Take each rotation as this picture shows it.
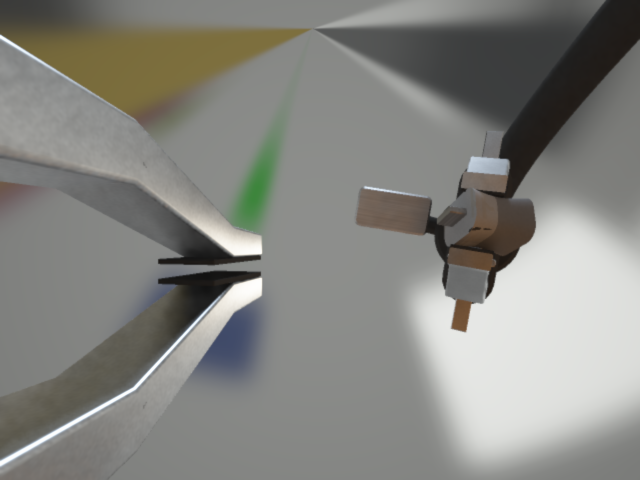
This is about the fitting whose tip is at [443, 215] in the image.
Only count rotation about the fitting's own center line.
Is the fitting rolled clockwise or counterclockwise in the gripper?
counterclockwise
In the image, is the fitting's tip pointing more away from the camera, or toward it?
toward
